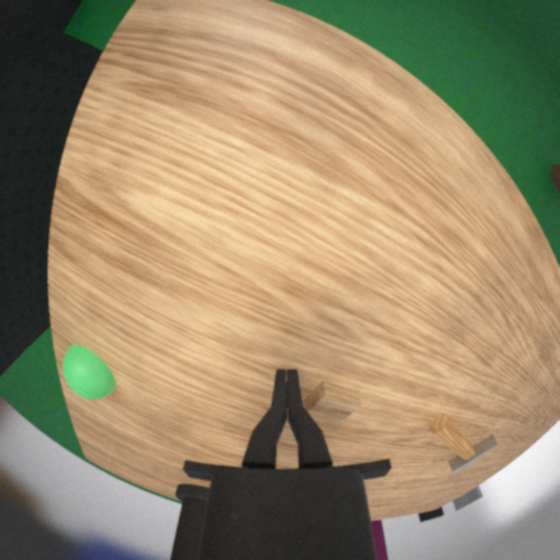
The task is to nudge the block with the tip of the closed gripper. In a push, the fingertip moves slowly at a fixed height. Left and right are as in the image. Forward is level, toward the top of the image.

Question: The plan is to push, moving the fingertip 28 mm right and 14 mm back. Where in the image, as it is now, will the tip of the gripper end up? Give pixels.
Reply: (330, 391)

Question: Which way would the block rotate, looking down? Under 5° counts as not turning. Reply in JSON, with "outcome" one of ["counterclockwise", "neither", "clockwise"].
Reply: {"outcome": "clockwise"}

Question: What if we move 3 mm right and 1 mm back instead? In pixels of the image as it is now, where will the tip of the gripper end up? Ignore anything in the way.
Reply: (292, 379)
